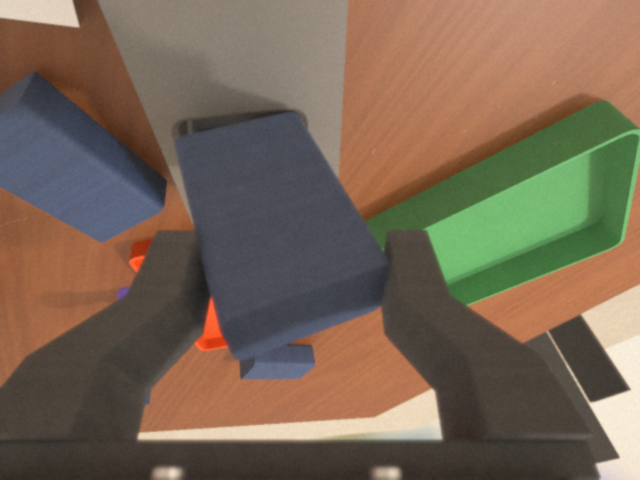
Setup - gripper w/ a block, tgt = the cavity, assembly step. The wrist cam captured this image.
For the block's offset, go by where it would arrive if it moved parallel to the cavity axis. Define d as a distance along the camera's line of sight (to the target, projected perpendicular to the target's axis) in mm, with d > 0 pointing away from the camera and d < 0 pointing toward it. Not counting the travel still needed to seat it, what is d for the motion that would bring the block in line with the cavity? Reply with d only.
3.9
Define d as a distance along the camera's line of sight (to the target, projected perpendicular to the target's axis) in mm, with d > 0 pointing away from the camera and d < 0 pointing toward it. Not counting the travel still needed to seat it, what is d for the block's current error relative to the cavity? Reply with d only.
-3.9
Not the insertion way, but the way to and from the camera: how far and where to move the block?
3.9 mm farther from the camera
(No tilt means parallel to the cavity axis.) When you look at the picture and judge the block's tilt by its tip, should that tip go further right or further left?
The tip should go further right.
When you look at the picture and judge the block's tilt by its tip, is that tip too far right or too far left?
The tip is too far left.
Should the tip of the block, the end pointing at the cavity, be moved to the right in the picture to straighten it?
Yes
